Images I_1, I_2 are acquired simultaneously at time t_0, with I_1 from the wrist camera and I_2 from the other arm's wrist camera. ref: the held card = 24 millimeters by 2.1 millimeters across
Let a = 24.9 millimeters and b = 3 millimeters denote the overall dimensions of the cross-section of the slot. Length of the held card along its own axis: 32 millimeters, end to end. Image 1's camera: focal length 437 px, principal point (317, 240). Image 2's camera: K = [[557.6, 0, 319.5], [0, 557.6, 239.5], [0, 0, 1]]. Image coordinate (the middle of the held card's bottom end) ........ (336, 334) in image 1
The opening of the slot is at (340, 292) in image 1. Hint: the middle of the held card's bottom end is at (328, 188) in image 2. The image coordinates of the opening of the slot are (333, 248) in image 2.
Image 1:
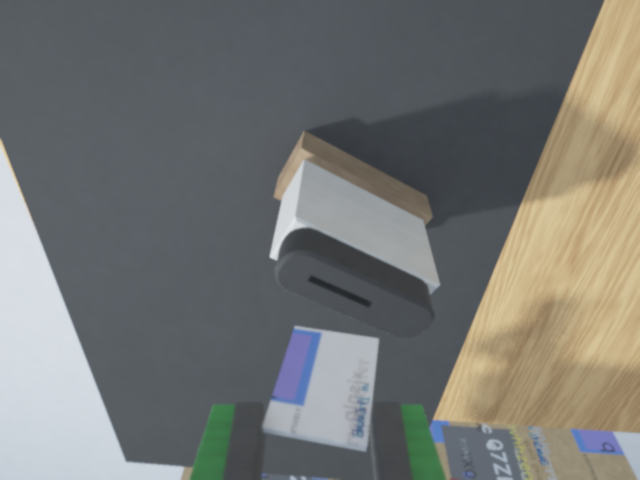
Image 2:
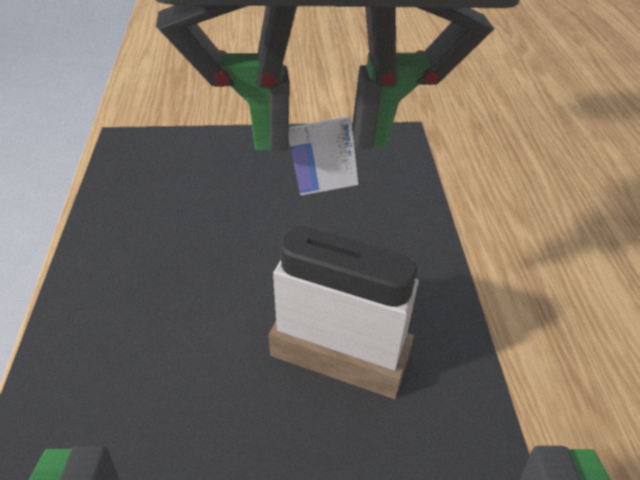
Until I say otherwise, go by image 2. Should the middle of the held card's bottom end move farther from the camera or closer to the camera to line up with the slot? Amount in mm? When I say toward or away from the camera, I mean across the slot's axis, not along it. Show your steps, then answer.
Image 2: leading end at (328, 188), slot at (333, 248)
Image 1: leading end at (336, 334), slot at (340, 292)
Let g be the gap along the axis, d the offset away from image 2's camera, and s the offset to the right in image 2
s ≈ -2.9 mm
In image 2 it looks 24.4 mm out along the axis: 0.69 g + 0.72 d + 0.01 s = 24.4
In image 1 it looks 11.9 mm out along the axis: 0.68 g - 0.72 d + 0.14 s = 11.9
Solving: g = 26.8 mm, d = 8.2 mm
So: 8.2 mm closer
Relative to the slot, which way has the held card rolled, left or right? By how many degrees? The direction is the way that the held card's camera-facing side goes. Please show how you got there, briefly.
Across its leading end, its midline runs from (300, 193) to (357, 183)
Matched to the slot, that would run from (302, 184) to (356, 192)
So it's rolled about 28° right
So: 28° right
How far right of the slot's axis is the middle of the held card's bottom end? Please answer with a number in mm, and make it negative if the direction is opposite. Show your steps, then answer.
Leading end at (328, 188), slot at (333, 248)
Gap along the axis ≈ 26.7 mm
Pushed straight in, it lands at (327, 234)
Its miss has a component of 6.7 px left
Scale that way ≈ 2.27 px/mm
Offset = 6.7 / 2.27 = 3.0 mm
So: -3.0
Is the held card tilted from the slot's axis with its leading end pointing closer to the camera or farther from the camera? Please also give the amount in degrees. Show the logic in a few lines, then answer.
If it were straight, the held card would be seen about 50° from end-on
It's seen about 50° from end-on
Its rear end leans 50 - 50 = 0°
So: 0°
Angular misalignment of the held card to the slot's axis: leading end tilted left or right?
Right
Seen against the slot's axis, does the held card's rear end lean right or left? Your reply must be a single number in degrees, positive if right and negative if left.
-8
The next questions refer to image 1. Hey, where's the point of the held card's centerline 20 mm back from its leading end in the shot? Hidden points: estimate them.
(323, 394)
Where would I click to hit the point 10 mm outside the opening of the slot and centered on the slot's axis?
(340, 313)
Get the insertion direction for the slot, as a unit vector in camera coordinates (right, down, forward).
[0.05, -0.59, 0.80]
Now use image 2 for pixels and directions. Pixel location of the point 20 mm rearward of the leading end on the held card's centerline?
(322, 149)
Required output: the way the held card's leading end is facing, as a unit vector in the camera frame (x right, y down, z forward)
[0.13, 0.69, 0.71]
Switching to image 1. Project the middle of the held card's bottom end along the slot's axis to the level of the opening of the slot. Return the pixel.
(337, 272)
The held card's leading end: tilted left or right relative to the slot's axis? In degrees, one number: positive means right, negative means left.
8
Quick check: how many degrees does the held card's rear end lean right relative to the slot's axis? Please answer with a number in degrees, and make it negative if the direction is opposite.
-8
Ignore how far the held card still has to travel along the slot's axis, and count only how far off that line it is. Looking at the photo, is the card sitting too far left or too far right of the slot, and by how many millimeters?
Too far left, 1.3 mm
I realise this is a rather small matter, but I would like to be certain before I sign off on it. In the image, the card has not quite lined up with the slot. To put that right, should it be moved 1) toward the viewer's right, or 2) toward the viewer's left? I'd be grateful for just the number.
1
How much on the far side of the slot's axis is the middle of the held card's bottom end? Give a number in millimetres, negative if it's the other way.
-8.7
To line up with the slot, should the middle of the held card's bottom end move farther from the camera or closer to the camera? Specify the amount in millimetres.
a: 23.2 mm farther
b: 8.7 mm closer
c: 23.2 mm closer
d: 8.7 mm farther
d
